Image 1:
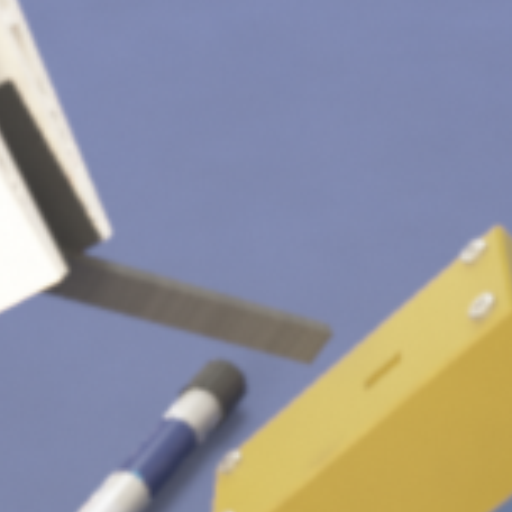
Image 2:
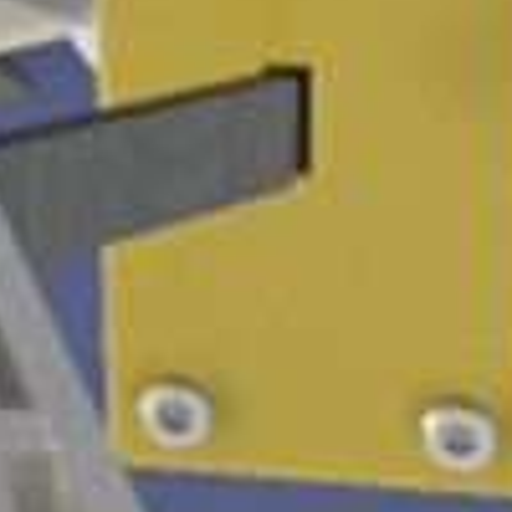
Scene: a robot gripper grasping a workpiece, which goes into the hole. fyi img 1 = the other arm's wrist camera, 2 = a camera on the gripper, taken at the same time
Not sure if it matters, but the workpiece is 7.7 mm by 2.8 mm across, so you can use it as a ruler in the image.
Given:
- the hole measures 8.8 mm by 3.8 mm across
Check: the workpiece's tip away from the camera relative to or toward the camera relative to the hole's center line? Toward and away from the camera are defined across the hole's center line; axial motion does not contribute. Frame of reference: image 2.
toward
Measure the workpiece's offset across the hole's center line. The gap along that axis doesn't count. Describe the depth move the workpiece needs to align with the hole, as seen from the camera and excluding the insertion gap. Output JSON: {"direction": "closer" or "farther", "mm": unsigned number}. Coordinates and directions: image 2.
{"direction": "farther", "mm": 4.1}
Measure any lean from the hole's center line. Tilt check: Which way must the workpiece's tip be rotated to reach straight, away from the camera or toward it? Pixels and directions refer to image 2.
The tip must be rotated 11° toward the camera.
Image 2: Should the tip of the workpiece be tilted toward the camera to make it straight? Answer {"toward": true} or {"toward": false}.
{"toward": true}
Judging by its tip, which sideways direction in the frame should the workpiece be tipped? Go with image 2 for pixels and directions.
Left
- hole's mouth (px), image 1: (382, 371)
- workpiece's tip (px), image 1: (319, 344)
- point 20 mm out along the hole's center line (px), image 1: (303, 300)
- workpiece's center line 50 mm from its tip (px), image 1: (76, 276)
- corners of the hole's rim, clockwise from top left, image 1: (365, 380), (400, 350), (401, 361), (365, 391)
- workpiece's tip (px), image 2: (277, 129)
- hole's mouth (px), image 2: (286, 119)
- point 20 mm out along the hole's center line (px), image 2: (276, 235)
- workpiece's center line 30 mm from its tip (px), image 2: (60, 188)
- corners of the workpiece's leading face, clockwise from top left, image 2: (262, 71), (297, 77), (293, 188), (258, 181)
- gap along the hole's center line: 11.8 mm
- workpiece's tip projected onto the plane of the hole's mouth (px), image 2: (283, 67)
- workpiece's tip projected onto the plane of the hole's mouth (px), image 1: (366, 385)
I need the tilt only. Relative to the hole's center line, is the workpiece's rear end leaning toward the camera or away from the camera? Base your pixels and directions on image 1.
toward
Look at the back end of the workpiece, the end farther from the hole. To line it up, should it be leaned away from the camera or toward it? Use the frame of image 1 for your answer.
Away
